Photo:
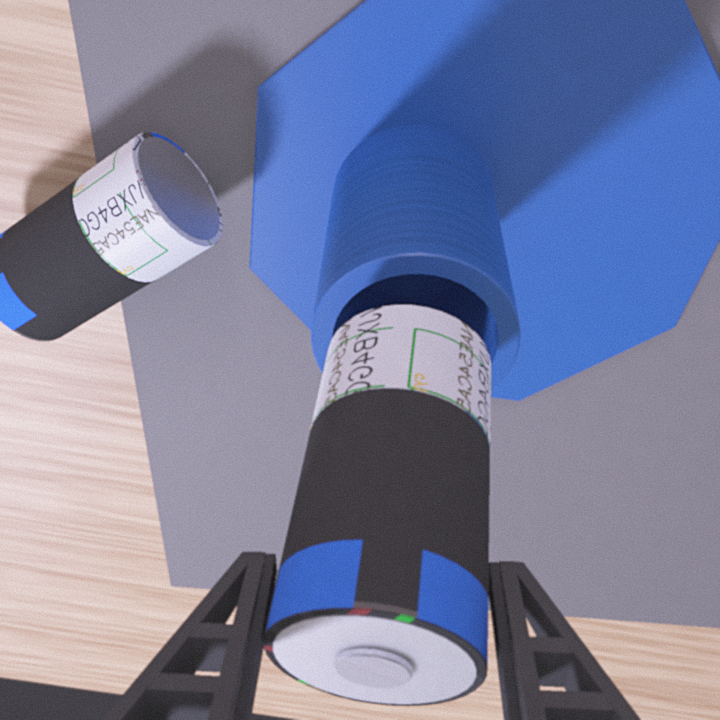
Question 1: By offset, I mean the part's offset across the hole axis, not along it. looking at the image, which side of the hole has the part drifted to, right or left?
left

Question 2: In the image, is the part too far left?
Yes

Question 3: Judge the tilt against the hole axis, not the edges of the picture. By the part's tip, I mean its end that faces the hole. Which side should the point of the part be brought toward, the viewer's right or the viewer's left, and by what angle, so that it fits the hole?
The viewer's left, 5°

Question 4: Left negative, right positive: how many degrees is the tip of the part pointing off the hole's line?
5°

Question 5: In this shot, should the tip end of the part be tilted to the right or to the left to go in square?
It should be tilted to the left.

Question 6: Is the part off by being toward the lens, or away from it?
Toward the lens, 2 mm.

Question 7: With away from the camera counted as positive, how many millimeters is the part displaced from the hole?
-2 mm

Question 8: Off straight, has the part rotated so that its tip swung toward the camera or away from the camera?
Toward the camera

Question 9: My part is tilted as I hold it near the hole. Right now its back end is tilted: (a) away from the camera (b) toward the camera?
a
